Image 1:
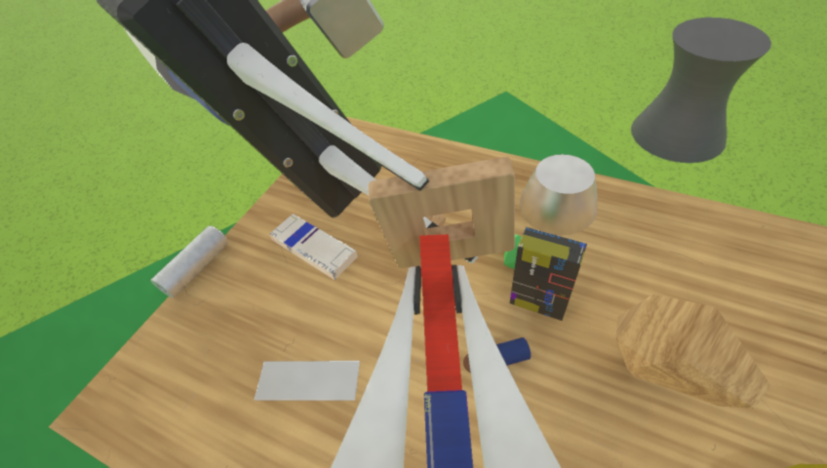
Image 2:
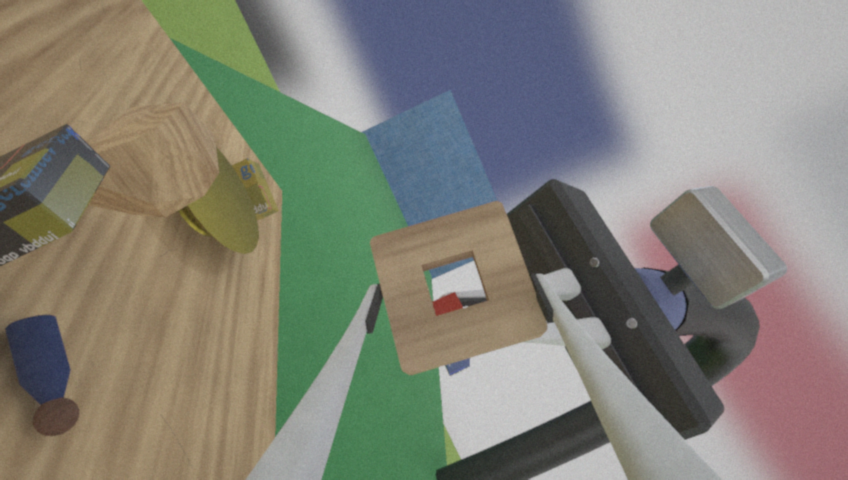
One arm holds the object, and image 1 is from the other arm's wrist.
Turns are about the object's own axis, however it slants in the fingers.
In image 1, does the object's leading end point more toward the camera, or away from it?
Toward

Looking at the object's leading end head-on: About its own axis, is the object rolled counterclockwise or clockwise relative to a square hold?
Clockwise
